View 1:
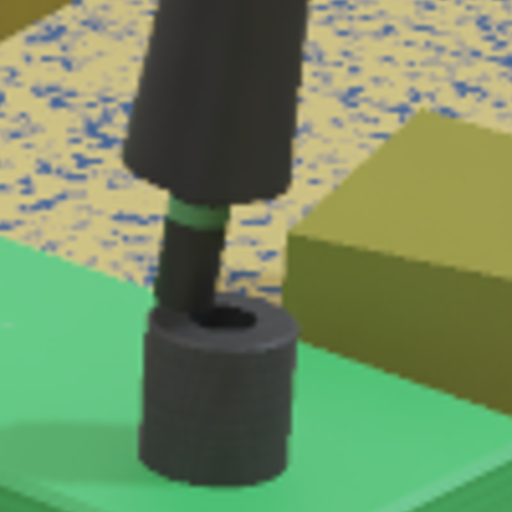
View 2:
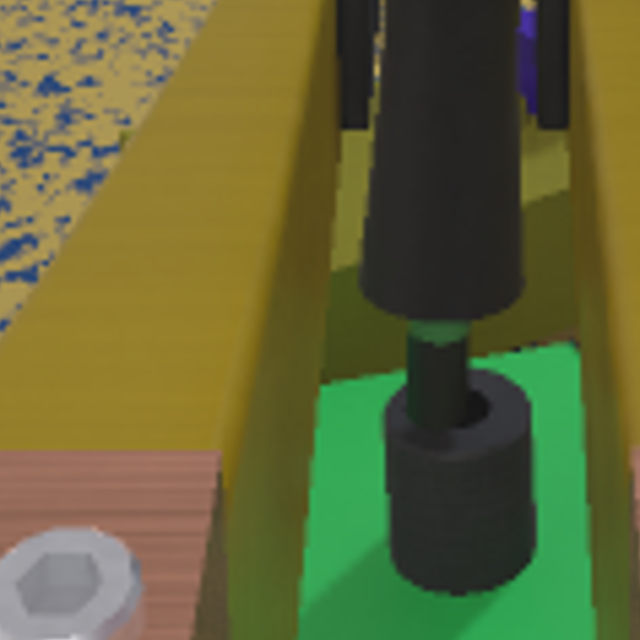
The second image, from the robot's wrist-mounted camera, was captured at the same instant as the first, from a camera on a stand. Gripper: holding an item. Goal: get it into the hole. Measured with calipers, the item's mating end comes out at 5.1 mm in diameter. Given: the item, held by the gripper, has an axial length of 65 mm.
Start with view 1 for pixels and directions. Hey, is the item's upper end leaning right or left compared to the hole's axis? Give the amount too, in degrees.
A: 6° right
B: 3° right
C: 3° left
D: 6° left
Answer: A
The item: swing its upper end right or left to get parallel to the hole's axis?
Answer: left
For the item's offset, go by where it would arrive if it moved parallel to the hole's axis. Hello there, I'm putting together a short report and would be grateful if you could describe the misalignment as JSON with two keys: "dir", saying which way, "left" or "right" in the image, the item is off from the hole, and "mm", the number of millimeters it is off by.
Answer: {"dir": "left", "mm": 3.3}
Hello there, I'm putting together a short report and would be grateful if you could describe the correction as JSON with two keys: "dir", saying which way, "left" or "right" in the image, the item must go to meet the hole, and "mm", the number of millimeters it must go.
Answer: {"dir": "right", "mm": 3.3}
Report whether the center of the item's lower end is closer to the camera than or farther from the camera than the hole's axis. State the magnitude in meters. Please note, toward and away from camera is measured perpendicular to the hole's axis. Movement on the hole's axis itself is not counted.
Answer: 0.0007 m closer
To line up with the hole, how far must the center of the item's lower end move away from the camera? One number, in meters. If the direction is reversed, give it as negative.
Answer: +0.0007
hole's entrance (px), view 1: [222, 318]
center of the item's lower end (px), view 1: [183, 300]
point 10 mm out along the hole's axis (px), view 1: [230, 201]
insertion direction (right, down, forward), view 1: [-0.09, 0.87, 0.49]
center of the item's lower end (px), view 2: [436, 413]
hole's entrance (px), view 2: [457, 408]
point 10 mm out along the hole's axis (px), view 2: [451, 297]
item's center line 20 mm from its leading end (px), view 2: [445, 178]
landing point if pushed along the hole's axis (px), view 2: [437, 431]
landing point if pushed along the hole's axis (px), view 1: [181, 318]
